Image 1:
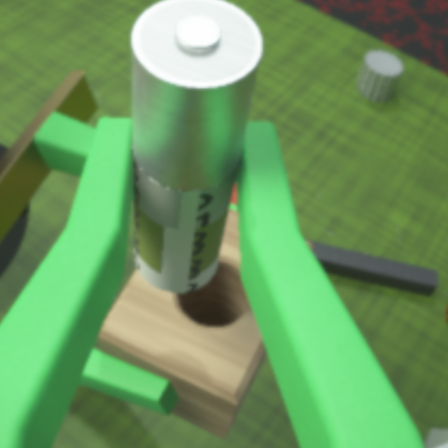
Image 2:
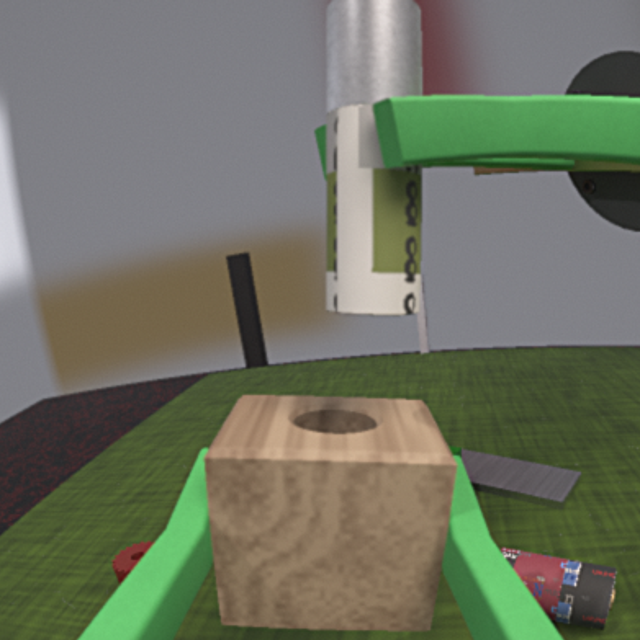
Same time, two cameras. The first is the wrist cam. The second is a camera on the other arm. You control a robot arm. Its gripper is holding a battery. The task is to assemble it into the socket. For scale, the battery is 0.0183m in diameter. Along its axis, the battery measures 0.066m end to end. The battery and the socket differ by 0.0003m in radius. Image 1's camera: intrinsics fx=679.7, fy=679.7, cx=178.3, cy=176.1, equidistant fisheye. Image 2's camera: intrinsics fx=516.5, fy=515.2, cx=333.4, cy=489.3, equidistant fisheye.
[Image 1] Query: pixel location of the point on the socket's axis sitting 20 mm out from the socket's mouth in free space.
(218, 255)

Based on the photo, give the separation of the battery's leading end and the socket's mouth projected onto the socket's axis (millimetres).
25.0

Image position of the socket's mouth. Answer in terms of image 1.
(213, 291)

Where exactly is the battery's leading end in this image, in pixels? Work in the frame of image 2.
(372, 311)

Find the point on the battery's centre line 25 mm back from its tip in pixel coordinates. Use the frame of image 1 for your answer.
(182, 193)

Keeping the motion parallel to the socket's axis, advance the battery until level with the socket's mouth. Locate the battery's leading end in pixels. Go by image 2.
(366, 429)

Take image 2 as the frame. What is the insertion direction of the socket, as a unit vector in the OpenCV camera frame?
[-0.03, 0.89, 0.45]

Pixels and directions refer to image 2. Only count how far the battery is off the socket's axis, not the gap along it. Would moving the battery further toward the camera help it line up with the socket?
No

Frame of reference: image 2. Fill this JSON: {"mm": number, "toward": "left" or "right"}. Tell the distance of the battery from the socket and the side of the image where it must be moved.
{"mm": 6.9, "toward": "left"}

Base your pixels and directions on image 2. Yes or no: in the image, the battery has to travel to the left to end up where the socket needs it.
Yes

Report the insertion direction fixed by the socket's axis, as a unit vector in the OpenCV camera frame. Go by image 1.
[-0.01, 0.55, 0.83]

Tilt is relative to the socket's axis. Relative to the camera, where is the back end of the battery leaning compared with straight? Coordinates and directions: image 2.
Away from the camera

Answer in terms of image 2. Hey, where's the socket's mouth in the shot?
(335, 417)

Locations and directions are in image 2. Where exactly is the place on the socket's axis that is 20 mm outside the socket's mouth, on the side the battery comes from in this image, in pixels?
(338, 329)

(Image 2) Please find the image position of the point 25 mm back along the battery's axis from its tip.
(374, 187)

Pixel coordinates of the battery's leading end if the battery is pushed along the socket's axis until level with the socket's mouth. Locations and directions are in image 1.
(176, 300)

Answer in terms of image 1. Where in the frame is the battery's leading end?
(176, 255)

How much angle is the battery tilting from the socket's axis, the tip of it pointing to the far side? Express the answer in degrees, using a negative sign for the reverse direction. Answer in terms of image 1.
-0.8

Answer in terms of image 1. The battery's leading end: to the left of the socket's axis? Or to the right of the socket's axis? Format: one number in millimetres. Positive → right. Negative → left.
-9.3
